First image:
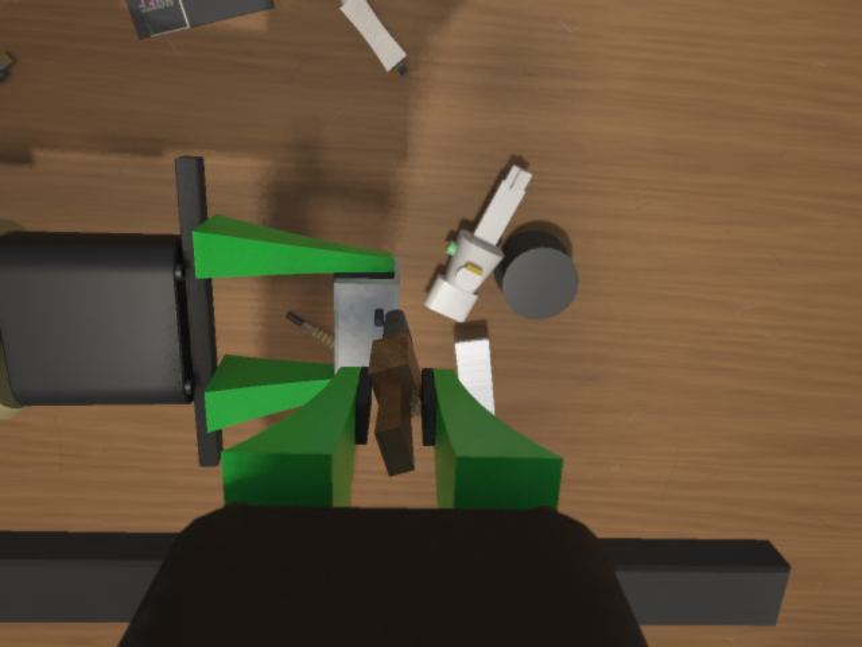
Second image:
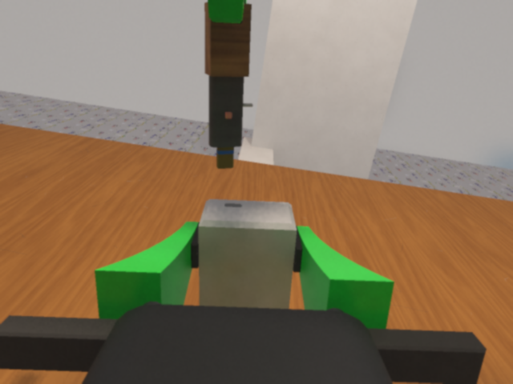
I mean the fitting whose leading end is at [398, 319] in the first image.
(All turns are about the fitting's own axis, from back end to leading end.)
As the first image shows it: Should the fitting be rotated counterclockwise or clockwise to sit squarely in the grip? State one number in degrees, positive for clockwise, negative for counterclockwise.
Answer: +18
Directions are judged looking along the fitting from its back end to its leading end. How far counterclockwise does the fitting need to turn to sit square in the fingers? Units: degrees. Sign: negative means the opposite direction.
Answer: -18
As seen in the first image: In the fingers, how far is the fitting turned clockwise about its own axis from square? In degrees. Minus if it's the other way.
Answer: -18
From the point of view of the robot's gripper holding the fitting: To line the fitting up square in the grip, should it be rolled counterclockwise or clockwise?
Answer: clockwise
